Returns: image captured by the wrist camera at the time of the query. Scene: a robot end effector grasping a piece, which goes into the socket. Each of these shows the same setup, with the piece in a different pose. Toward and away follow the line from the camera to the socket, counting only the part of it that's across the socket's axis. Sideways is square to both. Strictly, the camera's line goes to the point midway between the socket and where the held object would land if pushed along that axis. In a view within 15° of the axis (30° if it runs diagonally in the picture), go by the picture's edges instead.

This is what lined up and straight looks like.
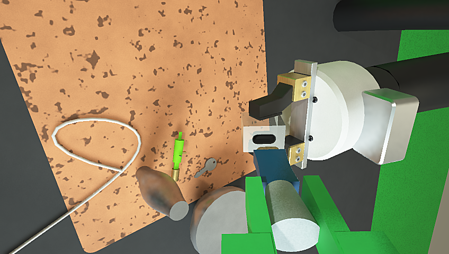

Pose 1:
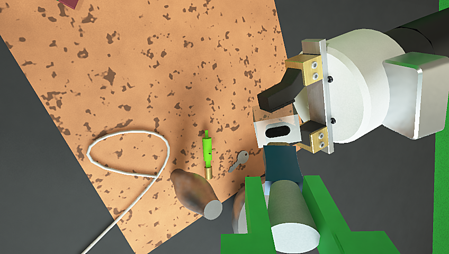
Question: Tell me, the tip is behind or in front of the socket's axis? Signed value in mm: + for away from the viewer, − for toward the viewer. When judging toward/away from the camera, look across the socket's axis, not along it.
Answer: +5
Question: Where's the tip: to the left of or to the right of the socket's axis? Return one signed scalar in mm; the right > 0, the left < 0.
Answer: -2
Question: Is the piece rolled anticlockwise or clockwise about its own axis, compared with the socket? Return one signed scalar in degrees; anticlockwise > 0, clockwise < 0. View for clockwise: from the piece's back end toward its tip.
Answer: -12
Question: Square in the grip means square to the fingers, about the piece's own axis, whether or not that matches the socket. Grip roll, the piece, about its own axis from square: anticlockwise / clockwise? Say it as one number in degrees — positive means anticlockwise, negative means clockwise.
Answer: 0
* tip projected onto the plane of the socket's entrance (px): [276, 138]
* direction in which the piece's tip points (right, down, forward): [0.10, -0.46, 0.88]
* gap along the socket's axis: 10 mm

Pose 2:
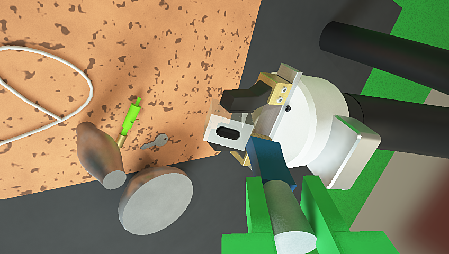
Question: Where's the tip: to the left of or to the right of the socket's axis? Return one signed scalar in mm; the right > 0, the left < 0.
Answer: +20
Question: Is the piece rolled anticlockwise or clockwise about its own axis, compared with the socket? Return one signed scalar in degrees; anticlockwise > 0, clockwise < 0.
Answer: -1
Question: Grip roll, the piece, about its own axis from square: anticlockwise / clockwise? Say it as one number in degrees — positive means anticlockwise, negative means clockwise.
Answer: -21
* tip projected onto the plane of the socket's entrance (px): [258, 131]
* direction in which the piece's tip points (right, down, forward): [-0.08, -0.57, 0.82]
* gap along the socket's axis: 9 mm

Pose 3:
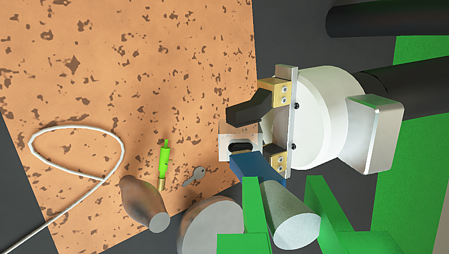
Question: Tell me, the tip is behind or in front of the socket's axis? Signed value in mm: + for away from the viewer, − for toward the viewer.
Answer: +2
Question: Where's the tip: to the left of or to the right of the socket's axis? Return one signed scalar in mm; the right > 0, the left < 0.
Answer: 0
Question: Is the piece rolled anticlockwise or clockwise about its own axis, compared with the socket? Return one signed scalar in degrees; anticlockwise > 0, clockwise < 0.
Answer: 0
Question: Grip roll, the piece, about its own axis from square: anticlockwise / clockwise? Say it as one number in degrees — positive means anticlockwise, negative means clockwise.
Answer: 0
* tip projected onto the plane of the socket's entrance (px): [240, 150]
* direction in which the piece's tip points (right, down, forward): [-0.27, -0.34, 0.90]
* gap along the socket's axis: 6 mm

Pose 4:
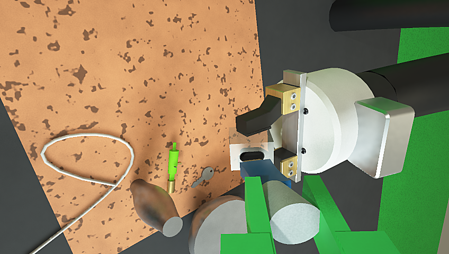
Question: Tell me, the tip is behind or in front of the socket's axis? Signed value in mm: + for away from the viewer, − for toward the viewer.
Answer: +2
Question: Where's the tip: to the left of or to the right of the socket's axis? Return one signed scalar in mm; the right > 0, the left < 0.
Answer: 0
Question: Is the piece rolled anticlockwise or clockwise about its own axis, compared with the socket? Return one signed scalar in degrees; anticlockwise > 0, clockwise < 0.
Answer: 0
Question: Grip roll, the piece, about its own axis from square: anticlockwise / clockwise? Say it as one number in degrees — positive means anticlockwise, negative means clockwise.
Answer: +3
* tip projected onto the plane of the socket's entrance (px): [251, 159]
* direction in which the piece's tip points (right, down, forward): [-0.14, -0.20, 0.97]
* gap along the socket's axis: 5 mm

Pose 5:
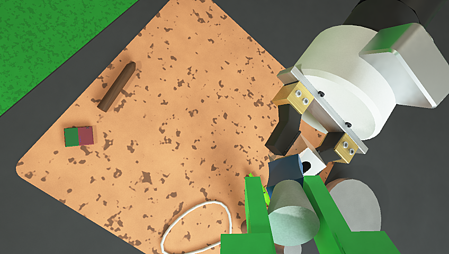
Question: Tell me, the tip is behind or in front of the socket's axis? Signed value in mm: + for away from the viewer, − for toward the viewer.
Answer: -13
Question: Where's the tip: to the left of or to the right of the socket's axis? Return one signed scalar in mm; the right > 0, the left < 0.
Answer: -6
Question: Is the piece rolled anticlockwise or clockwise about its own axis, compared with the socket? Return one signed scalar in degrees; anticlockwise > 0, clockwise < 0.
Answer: -22
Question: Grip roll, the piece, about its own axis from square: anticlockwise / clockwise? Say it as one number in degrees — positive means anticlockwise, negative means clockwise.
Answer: +20
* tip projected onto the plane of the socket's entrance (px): [284, 158]
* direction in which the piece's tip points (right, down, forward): [0.18, -0.24, 0.95]
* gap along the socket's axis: 2 mm

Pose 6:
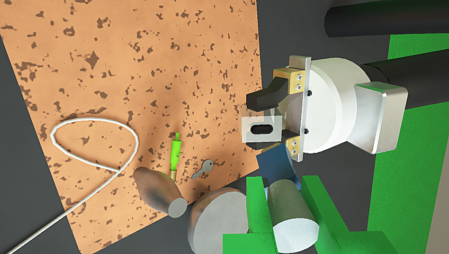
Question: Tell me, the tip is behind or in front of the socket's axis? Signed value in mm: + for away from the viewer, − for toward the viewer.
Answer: +5
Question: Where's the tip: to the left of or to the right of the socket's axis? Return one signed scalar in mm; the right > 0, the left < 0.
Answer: +1
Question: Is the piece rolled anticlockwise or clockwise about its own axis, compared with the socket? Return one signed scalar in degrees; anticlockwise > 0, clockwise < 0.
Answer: +28
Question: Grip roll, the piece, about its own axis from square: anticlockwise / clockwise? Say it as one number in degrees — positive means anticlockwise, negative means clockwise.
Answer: +28
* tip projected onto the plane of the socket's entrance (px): [265, 134]
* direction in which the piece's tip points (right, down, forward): [0.04, -0.41, 0.91]
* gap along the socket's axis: 25 mm

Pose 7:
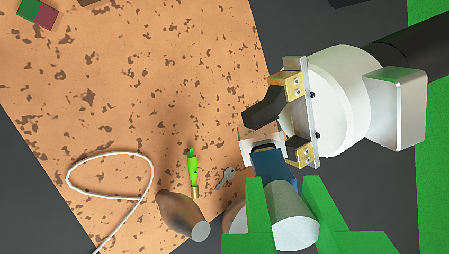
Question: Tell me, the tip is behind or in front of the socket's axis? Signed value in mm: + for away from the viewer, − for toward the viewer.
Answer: 0
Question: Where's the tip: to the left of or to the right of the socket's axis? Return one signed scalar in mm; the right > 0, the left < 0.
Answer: 0
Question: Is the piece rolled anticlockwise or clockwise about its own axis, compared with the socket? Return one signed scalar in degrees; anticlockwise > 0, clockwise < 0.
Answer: -3
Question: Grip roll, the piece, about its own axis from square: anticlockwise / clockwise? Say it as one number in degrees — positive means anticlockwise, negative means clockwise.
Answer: +9
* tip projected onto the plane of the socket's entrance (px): [263, 149]
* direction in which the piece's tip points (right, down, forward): [-0.03, -0.37, 0.93]
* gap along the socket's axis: 3 mm
